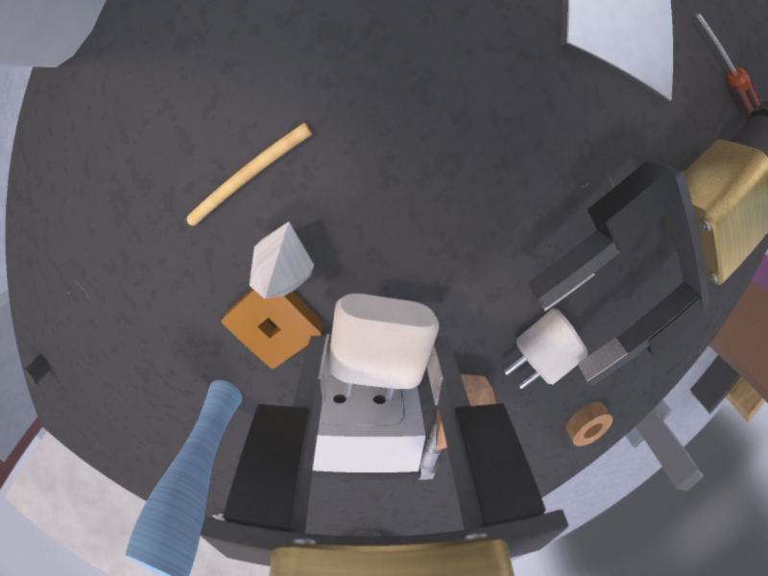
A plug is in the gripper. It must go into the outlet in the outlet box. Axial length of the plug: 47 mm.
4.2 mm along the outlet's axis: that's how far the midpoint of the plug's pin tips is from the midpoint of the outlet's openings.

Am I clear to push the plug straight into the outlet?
No. Tilt the plug's back end 9° left, pivoting on its tip. Move the plug 4.5 mm left and 2.2 mm to the far side. Then push it straight in.
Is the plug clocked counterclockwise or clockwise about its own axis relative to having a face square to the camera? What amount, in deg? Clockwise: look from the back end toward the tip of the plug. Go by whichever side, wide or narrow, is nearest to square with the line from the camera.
counterclockwise, 9°
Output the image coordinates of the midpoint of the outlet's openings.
[359, 399]
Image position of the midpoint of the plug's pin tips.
[369, 396]
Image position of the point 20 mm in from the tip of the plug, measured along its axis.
[376, 364]
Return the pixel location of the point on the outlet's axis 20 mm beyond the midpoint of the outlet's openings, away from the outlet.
[358, 367]
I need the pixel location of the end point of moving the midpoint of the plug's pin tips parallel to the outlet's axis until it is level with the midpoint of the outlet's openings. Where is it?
[369, 402]
